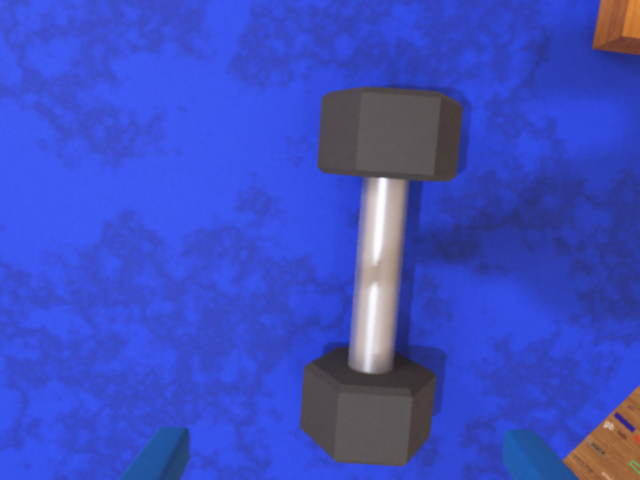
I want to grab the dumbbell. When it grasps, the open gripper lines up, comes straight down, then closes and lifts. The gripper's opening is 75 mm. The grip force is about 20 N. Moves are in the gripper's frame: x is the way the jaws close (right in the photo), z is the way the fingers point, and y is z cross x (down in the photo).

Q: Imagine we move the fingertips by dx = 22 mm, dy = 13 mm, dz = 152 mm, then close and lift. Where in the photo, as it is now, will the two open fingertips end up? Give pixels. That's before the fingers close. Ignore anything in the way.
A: [302, 319] and [448, 320]

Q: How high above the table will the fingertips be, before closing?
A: 37 mm

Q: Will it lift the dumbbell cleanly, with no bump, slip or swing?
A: No

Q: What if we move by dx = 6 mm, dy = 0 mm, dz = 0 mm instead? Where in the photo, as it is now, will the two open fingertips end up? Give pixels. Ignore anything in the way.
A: [212, 445] and [526, 447]

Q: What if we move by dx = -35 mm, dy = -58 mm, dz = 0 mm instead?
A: [28, 200] and [361, 202]

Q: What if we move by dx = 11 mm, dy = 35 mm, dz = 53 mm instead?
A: [261, 463] and [480, 464]
